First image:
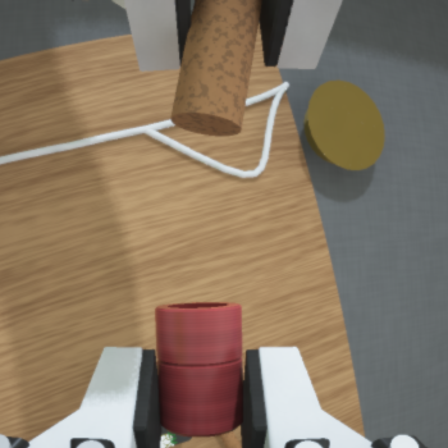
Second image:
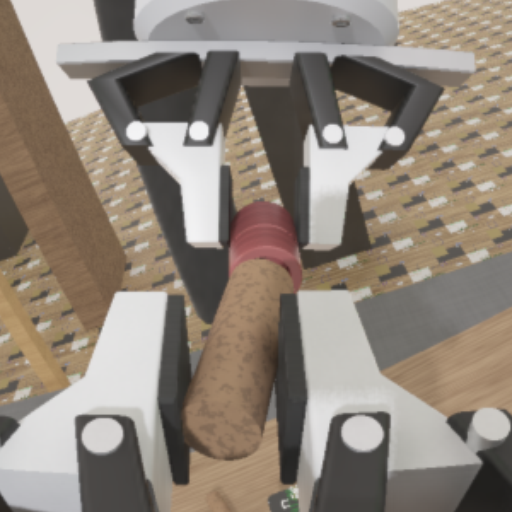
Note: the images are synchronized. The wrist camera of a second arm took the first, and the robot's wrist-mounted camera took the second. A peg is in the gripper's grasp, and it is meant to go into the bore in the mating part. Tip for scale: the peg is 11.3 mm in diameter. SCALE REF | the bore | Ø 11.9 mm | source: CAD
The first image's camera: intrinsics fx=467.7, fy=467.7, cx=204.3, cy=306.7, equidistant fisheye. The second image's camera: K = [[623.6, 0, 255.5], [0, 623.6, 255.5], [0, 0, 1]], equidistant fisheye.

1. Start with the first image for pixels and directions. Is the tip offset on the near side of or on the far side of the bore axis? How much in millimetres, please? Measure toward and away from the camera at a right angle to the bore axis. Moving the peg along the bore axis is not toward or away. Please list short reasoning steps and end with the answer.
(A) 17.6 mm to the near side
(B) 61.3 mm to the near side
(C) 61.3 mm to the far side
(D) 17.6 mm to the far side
The first image: tip at [205, 125], bore at [198, 305]
The second image: tip at [261, 287], bore at [266, 278]
Let g be the gap along the axis, d the offset away from the first image's camera, and s the offset to the right in the first image
s ≈ 2.3 mm
In the first image it looks 28.3 mm out along the axis: 1.0 g + 0.08 d = 28.3
In the second image it looks 1.4 mm out along the axis: 0.55 g + 0.84 d - 0.07 s = 1.4
Solving: g = 29.7 mm, d = -17.6 mm
=> A
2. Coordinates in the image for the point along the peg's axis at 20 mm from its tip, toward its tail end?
[225, 19]
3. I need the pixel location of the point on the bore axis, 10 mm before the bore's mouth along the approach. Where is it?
[196, 253]
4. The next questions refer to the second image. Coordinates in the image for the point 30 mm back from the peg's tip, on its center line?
[225, 409]
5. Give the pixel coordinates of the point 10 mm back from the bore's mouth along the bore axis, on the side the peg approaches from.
[267, 304]
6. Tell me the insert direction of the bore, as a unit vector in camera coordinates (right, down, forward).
[-0.02, -0.51, 0.86]
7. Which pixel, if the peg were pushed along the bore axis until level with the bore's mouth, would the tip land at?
[257, 208]
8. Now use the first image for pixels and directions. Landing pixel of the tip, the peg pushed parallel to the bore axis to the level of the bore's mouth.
[211, 314]
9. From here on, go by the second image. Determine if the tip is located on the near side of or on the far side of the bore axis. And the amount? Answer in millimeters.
Near side, 17.9 mm
